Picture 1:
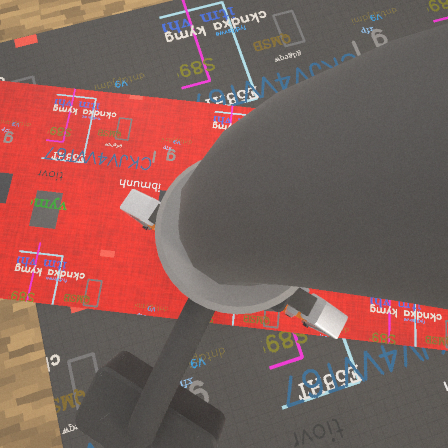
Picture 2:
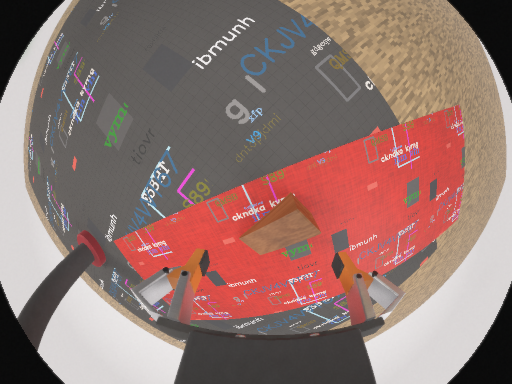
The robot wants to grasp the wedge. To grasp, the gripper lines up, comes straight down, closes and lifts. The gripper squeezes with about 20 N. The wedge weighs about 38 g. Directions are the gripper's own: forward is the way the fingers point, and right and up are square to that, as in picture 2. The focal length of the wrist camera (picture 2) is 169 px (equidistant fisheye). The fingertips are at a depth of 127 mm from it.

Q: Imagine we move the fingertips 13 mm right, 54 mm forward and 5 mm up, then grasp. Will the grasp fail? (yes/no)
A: no

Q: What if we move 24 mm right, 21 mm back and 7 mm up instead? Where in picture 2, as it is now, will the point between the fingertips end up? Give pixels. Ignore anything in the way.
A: [308, 273]

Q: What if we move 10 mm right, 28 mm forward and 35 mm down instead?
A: [278, 266]
